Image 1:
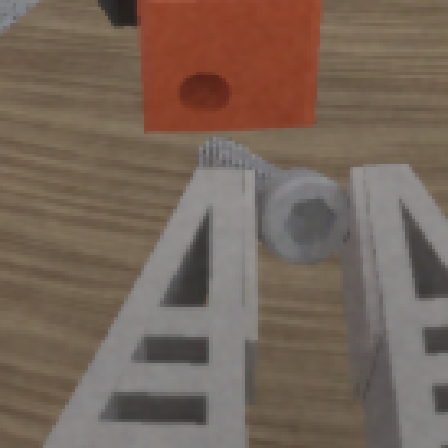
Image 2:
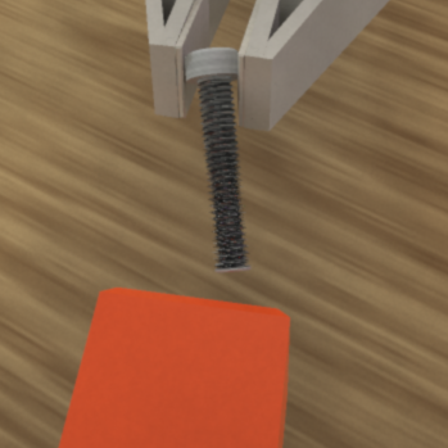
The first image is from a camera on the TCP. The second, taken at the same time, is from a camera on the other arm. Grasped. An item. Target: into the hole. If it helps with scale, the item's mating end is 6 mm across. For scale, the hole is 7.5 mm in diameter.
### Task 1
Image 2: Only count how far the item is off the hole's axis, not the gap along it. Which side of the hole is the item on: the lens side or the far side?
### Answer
the far side
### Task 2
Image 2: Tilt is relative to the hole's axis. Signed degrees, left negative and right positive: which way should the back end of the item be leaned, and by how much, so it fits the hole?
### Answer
+14°
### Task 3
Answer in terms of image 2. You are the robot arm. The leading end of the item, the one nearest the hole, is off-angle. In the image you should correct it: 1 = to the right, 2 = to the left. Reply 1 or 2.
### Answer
2
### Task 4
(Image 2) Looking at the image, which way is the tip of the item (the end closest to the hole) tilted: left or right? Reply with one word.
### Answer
right
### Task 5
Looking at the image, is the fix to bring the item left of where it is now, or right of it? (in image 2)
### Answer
The fix is to bring it right.
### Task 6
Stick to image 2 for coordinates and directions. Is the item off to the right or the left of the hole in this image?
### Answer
The left
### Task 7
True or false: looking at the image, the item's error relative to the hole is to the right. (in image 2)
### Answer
False
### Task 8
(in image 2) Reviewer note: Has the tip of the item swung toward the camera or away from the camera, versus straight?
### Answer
The tip has swung 30° away from the camera.
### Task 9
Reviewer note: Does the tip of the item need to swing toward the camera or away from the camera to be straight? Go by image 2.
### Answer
The tip needs to swing 30° toward the camera.
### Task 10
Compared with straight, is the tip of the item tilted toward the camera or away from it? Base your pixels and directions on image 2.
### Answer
The tip is tilted 30° away from the camera.
